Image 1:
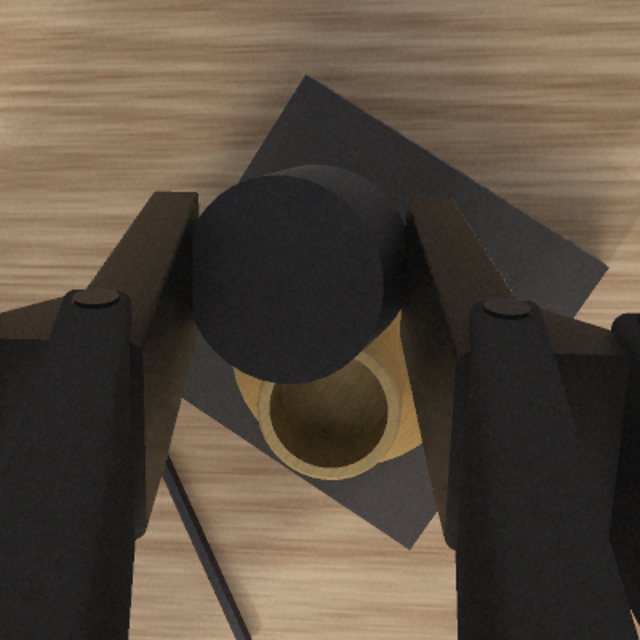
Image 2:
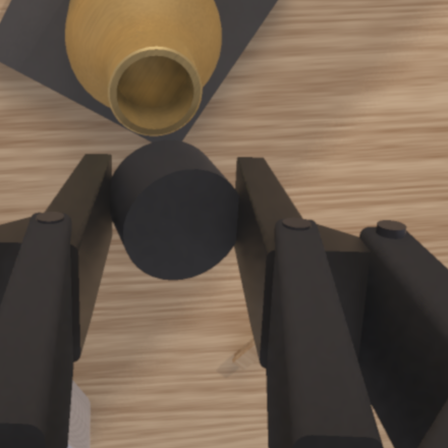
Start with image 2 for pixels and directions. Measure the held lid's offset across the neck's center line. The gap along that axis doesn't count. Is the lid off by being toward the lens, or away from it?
Away from the lens, 24.4 mm.
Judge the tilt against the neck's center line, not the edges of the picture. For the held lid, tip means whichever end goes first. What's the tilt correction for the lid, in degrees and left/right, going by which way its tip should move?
12° right
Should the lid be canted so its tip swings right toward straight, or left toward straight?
Right
